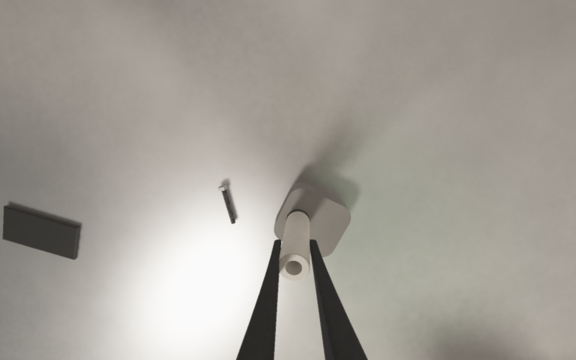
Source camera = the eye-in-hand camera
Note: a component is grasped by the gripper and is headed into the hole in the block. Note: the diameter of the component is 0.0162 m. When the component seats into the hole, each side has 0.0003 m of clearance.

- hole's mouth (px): [297, 219]
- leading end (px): [297, 222]
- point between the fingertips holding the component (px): [295, 242]
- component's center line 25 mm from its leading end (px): [296, 239]
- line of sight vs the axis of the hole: 23°
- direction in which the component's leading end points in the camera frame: [0.07, -0.27, 0.96]
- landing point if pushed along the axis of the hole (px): [297, 219]
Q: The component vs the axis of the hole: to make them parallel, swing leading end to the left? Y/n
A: yes
